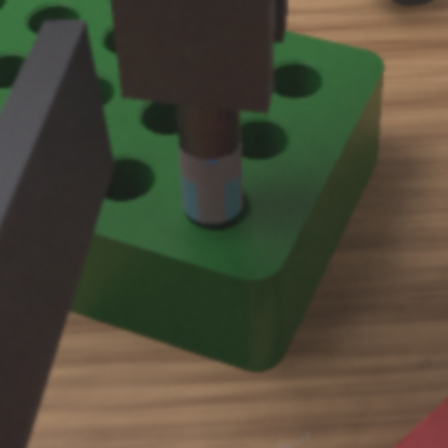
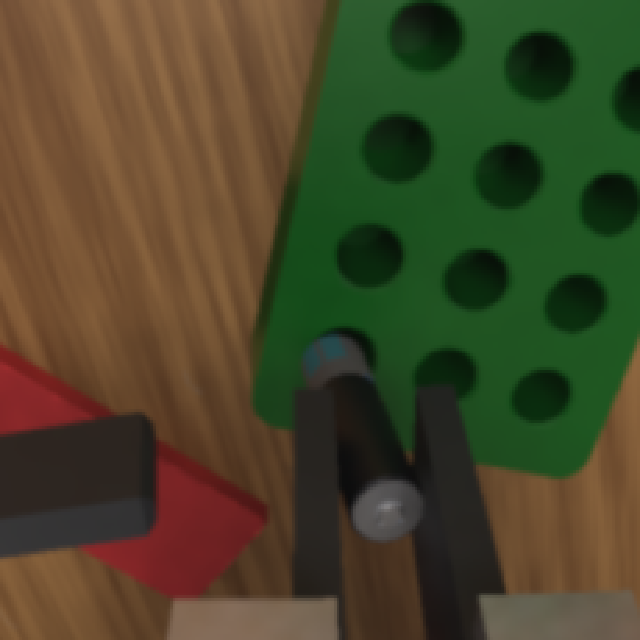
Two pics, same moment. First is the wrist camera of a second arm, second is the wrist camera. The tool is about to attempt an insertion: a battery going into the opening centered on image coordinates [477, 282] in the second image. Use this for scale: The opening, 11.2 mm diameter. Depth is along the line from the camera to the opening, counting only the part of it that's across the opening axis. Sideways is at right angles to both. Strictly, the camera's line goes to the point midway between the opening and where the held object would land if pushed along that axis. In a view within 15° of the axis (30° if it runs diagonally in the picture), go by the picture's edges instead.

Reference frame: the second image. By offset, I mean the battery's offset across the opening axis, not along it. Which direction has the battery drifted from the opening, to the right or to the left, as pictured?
It has drifted to the left.

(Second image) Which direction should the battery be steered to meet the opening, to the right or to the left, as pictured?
It should be steered to the right.

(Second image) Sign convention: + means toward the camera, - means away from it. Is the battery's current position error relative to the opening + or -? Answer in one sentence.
The error is -.

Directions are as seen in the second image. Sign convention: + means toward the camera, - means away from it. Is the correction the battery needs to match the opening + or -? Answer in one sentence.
The correction is +.

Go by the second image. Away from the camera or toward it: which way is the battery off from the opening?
away

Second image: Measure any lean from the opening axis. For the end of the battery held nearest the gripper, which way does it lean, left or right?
right

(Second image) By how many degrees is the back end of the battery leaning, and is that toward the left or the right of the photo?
5°, toward the right.

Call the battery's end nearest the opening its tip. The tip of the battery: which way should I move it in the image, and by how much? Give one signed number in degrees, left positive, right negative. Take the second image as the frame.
-5°
